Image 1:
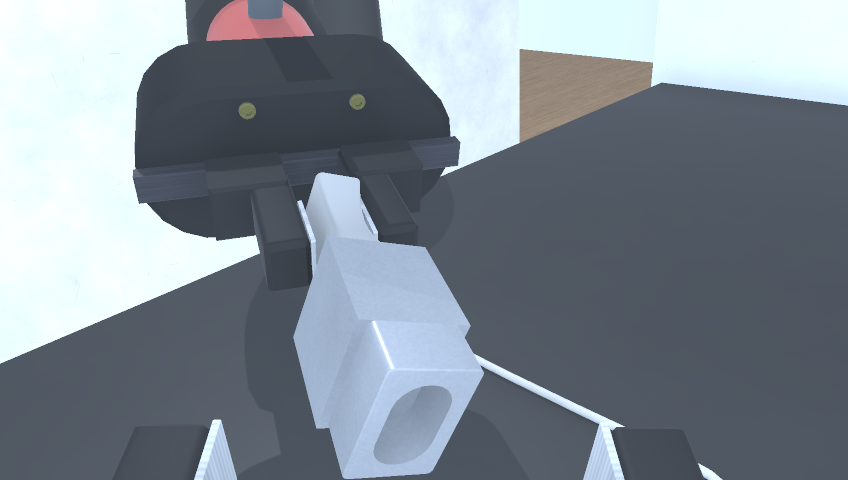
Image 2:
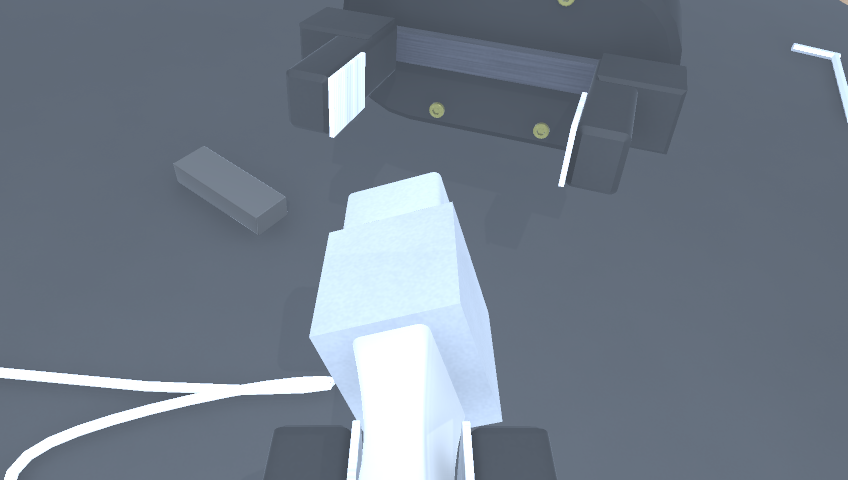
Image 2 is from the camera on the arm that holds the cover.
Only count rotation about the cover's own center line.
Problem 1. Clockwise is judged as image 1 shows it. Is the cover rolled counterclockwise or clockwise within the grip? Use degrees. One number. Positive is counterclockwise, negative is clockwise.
-18
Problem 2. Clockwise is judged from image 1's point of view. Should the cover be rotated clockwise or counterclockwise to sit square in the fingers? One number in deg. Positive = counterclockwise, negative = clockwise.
18
